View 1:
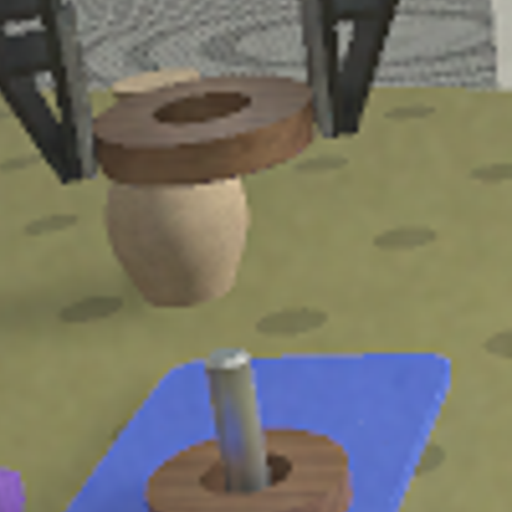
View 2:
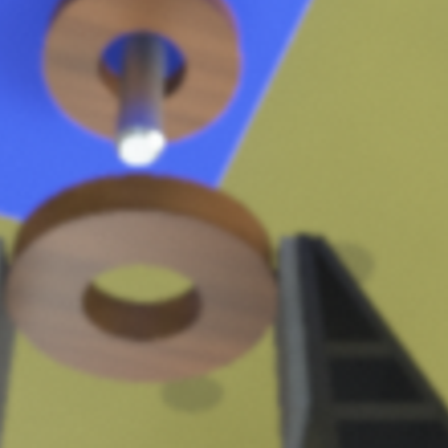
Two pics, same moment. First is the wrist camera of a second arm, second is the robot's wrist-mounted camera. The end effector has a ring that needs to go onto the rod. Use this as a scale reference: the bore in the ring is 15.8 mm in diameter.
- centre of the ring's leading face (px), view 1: (207, 148)
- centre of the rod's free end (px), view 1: (226, 353)
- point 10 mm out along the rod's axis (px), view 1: (217, 297)
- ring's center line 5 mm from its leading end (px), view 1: (203, 119)
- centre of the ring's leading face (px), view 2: (143, 264)
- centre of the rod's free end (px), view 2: (138, 150)
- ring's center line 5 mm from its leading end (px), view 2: (142, 293)
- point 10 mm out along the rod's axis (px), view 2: (135, 191)
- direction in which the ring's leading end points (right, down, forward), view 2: [0.02, -0.74, 0.67]
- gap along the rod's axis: 33.3 mm
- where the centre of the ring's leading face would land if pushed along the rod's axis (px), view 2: (149, 111)
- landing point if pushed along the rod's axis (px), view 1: (235, 334)
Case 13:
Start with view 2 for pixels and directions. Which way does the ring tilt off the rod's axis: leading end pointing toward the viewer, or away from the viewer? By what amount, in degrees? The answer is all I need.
toward, 3°
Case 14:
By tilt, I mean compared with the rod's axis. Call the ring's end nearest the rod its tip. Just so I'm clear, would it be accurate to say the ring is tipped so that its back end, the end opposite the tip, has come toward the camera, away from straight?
No
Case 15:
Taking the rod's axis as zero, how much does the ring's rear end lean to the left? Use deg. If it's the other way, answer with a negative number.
0
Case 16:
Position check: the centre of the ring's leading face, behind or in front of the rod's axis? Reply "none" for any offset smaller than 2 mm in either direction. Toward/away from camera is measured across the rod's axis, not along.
in front
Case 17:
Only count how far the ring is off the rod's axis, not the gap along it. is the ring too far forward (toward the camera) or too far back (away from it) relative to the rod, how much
too far forward, 7.9 mm
